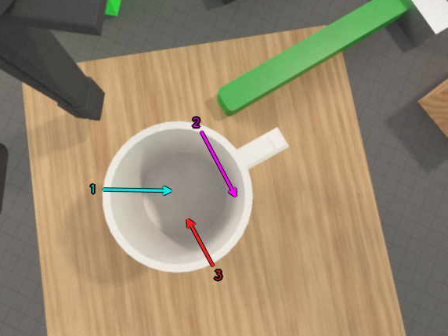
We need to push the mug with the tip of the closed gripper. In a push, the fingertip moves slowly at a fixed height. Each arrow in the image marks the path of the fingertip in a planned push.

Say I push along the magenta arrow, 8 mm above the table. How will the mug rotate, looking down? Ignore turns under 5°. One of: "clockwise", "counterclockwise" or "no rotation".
clockwise

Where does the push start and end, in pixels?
From [201, 132] to [235, 195]
